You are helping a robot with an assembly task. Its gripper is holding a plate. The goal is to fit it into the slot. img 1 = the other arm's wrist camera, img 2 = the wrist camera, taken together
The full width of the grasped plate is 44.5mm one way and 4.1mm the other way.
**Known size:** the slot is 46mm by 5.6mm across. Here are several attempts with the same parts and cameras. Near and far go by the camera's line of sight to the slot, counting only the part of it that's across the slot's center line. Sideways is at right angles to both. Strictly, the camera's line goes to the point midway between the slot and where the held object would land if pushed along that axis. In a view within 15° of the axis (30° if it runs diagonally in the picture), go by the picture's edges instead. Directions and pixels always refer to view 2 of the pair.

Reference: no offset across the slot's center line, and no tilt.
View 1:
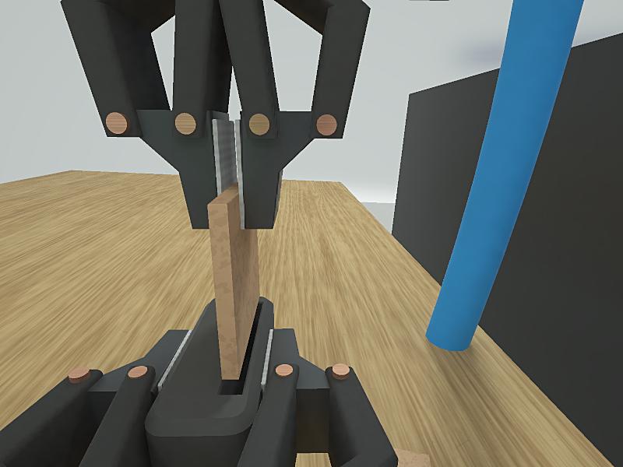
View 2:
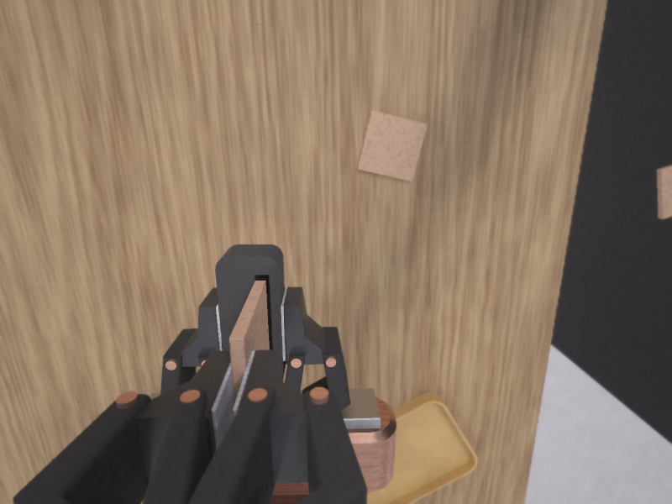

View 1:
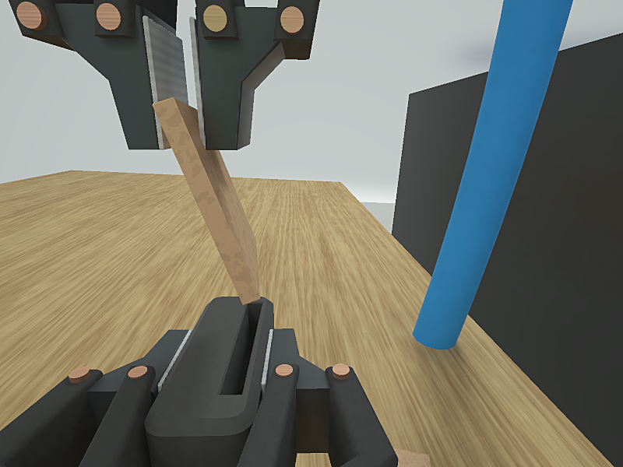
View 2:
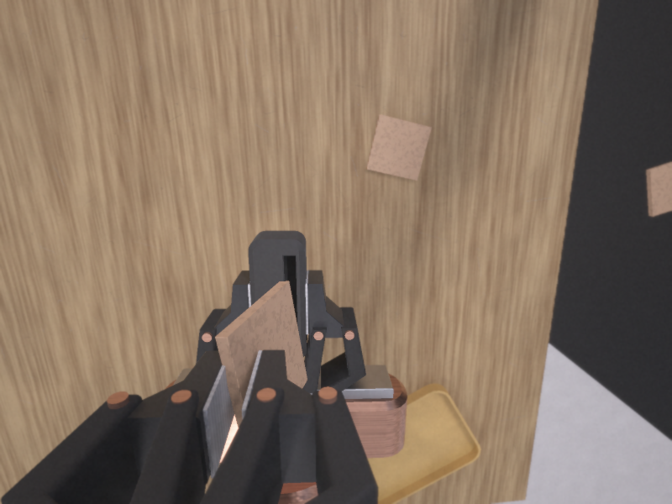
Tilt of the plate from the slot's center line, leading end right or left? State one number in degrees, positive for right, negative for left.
18
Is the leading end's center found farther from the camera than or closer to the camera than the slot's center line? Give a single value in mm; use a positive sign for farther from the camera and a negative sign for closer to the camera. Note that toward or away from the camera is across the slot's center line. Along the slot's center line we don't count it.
1
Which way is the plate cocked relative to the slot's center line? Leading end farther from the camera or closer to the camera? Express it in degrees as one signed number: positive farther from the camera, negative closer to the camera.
-5
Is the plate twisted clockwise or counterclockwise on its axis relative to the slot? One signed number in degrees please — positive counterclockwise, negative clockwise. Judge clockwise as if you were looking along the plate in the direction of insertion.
9
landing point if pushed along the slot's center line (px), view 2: (297, 306)

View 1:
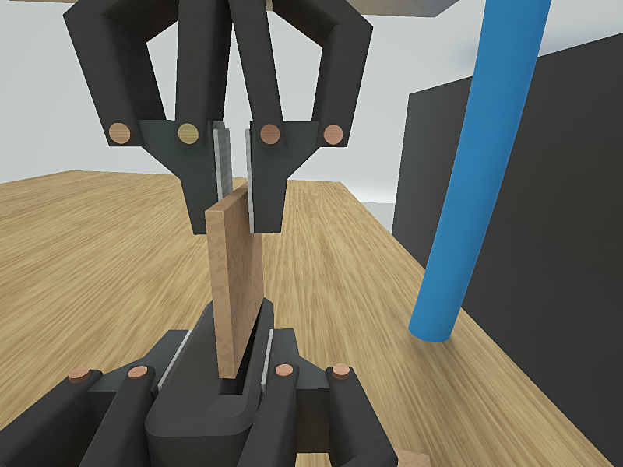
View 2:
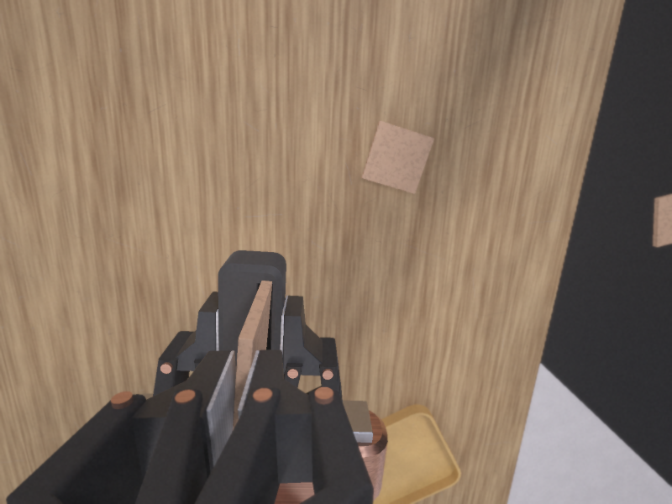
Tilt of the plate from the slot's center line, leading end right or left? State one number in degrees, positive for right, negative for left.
0
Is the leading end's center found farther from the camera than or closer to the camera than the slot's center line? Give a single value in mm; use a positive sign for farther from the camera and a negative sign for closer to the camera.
-3
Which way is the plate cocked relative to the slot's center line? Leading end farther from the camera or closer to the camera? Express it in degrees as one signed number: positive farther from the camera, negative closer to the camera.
0
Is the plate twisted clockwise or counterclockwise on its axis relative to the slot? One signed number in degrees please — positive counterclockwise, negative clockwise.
-3
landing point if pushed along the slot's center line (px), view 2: (263, 329)

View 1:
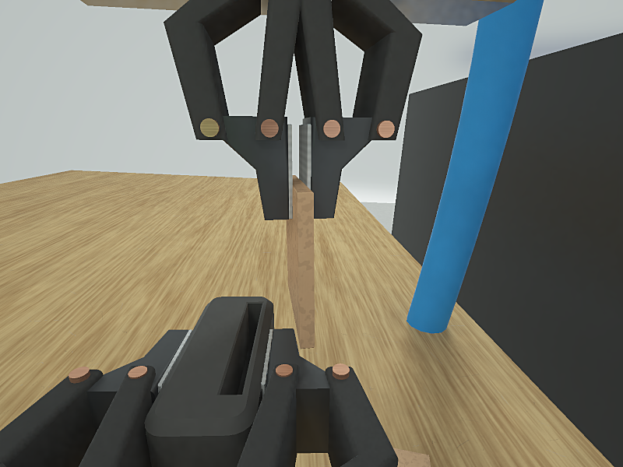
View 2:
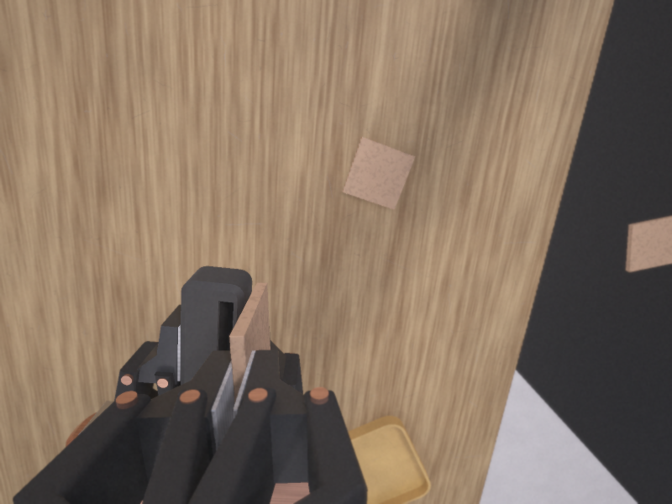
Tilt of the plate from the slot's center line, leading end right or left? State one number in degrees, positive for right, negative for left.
1
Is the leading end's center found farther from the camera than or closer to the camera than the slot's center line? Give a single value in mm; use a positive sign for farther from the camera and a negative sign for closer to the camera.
-16
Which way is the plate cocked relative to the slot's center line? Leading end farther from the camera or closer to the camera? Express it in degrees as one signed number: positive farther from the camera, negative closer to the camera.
2
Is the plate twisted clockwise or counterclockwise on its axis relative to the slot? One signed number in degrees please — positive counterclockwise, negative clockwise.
7
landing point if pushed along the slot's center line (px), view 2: (265, 330)

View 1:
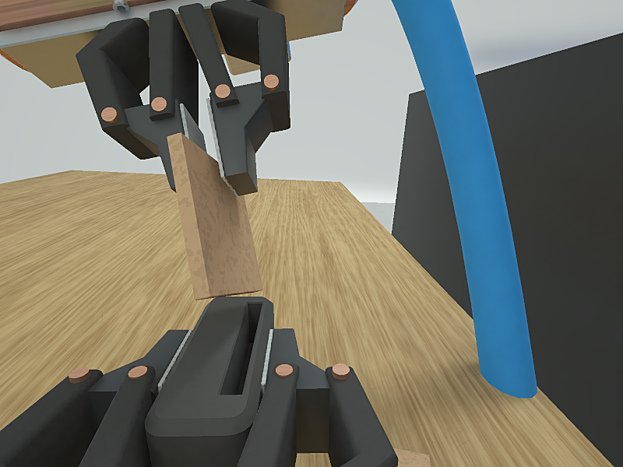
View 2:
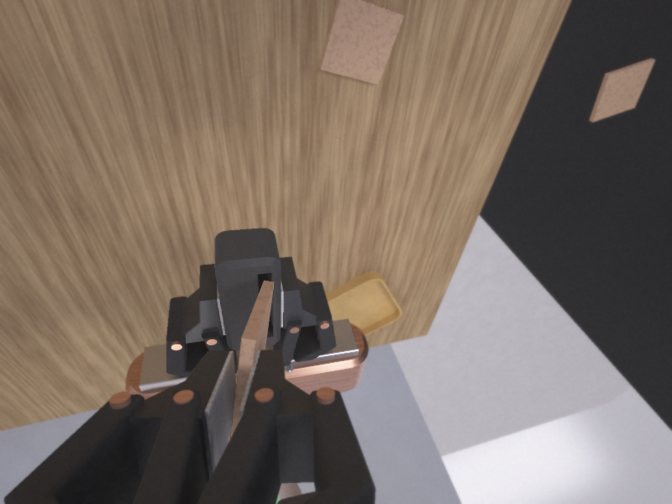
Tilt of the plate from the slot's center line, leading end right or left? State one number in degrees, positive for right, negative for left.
11
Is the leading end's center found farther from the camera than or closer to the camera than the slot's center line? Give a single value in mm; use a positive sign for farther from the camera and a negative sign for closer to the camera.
-4
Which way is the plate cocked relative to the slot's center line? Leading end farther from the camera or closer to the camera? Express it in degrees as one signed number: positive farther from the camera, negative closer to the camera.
27
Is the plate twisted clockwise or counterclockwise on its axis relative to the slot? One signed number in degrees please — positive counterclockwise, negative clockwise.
-8
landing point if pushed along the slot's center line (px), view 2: (259, 305)
